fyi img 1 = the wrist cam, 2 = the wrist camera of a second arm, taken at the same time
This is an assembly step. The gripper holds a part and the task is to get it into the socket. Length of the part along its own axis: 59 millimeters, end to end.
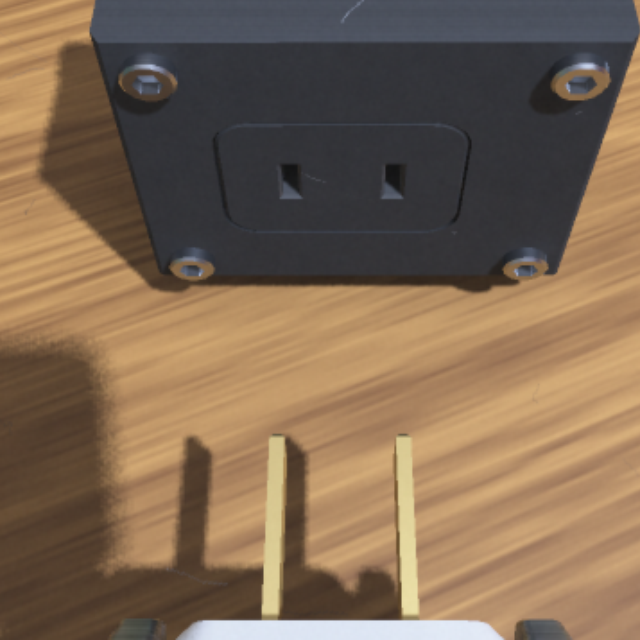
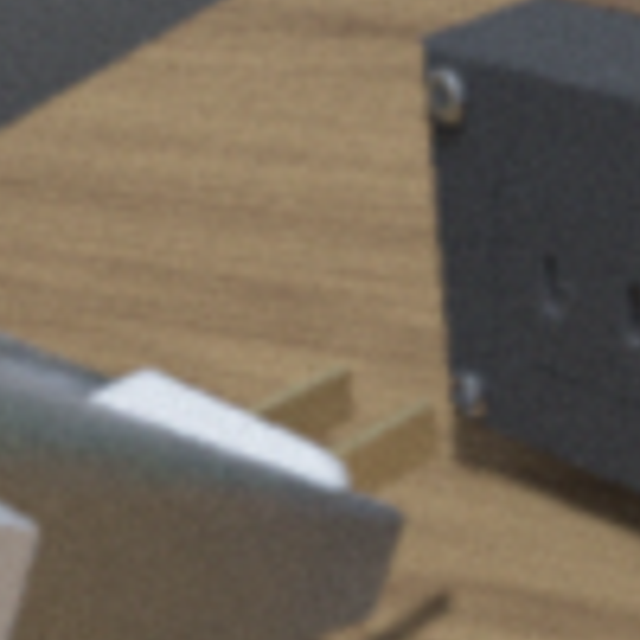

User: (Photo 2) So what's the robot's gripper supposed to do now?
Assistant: It's lined up and straight, so slide it straight in.
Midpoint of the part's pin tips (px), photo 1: (340, 443)
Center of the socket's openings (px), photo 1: (341, 181)
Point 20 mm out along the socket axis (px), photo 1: (342, 333)
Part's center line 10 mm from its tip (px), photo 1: (340, 546)
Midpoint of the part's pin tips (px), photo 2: (391, 407)
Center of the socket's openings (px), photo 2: (590, 299)
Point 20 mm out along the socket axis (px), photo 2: (473, 363)
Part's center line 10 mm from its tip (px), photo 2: (320, 445)
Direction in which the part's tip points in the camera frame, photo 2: [0.65, -0.40, 0.64]
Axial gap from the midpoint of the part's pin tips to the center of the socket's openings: 32.3 mm
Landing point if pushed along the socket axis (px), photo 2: (589, 299)
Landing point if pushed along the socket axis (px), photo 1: (339, 182)
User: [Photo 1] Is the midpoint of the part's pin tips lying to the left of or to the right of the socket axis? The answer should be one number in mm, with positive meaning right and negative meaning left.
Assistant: -0.2
